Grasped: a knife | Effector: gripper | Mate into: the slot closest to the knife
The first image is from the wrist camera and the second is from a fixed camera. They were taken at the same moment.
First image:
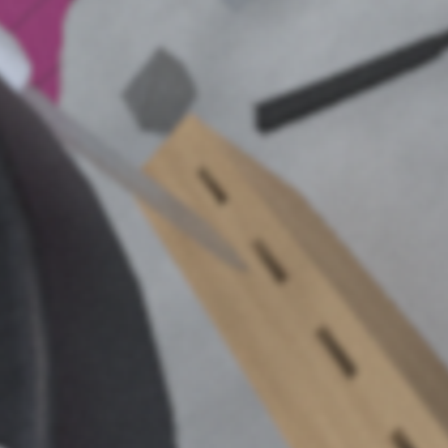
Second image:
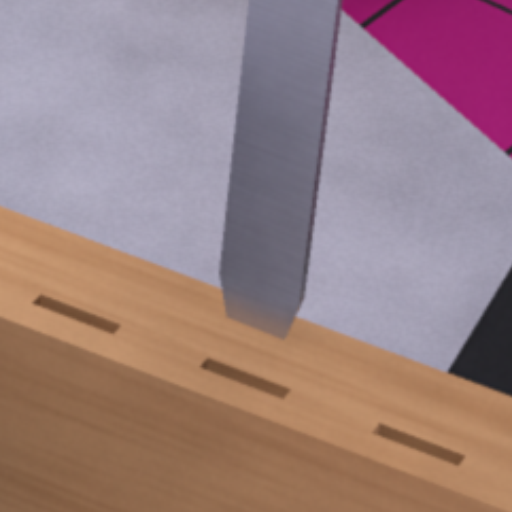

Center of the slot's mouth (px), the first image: [269, 261]
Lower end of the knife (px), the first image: [239, 258]
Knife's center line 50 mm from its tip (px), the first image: [74, 134]
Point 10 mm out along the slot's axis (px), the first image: [241, 243]
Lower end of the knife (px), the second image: [256, 326]
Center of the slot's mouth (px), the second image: [245, 378]
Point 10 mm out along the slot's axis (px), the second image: [250, 323]
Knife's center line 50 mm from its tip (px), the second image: [289, 53]
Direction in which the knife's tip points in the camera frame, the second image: [-0.07, 0.73, 0.68]
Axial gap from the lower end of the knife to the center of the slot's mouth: 7.5 mm
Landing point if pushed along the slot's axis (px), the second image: [252, 367]
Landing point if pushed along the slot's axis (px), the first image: [260, 271]
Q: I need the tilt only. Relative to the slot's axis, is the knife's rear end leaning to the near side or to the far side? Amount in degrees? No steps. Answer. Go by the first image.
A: Far side, 1°
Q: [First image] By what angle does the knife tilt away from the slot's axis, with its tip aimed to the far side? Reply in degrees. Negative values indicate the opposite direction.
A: -1
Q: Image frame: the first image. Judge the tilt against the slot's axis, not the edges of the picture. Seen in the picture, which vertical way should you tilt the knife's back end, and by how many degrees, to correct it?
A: Down, 4°
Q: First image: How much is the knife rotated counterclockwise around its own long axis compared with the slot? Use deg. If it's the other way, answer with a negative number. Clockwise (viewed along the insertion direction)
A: 1
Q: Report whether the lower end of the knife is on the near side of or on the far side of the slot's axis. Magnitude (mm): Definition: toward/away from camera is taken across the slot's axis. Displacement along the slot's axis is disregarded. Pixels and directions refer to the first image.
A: Far side, 0.6 mm
